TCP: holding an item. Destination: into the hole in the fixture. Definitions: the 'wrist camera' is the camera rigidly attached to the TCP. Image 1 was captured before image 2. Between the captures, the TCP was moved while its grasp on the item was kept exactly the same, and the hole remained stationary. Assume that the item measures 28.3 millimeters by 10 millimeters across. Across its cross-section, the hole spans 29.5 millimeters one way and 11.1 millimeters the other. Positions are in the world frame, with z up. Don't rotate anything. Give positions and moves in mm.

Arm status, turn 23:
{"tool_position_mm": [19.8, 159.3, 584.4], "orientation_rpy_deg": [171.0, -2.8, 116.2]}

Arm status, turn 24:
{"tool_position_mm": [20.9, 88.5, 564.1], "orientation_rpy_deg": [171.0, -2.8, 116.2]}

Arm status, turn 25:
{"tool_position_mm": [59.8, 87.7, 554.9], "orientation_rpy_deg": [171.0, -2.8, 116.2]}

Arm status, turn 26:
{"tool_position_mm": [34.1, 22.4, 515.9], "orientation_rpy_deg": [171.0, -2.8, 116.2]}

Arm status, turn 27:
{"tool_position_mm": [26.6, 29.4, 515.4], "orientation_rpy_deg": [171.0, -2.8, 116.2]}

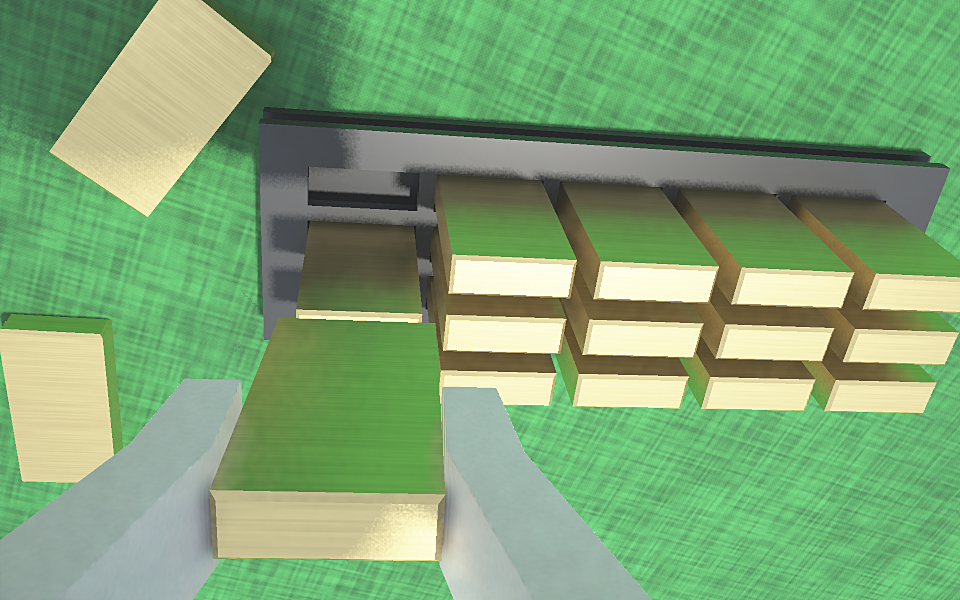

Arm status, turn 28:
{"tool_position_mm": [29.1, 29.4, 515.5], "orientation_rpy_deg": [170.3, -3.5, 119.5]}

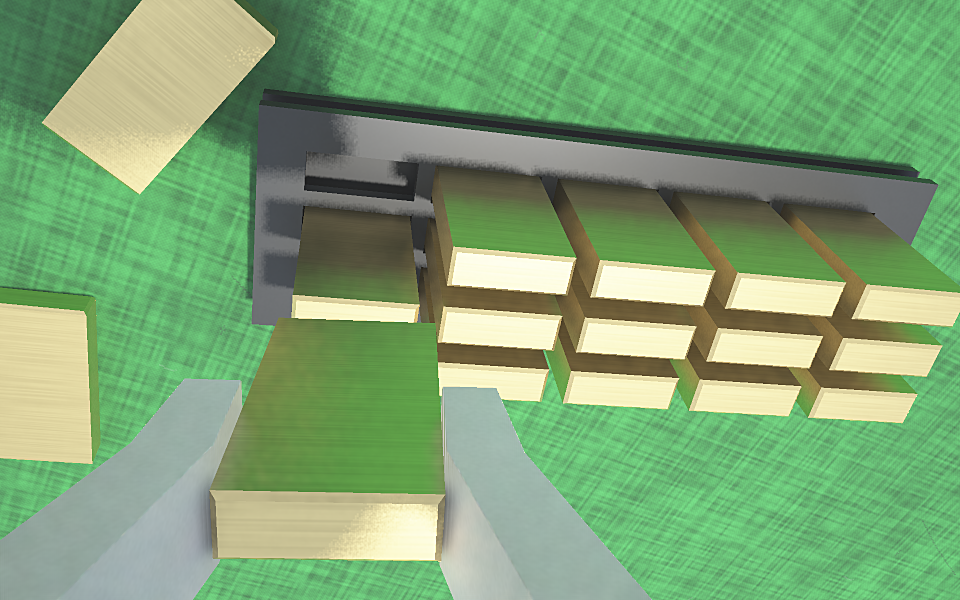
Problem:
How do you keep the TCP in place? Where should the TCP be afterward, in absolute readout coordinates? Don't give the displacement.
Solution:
[29.1, 29.4, 515.5]
